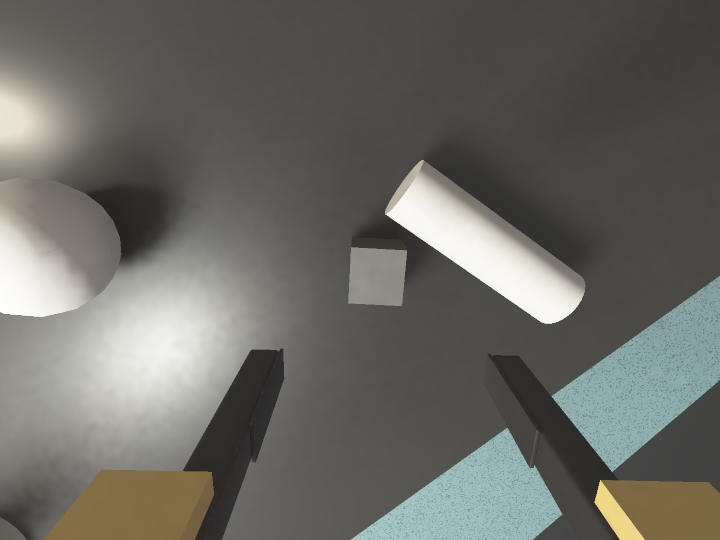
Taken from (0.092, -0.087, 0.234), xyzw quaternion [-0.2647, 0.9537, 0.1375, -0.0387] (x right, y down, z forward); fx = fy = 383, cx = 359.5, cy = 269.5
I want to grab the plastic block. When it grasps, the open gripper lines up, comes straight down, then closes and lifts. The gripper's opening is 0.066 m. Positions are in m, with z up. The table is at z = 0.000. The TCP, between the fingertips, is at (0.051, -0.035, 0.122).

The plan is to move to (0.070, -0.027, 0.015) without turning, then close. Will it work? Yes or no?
No
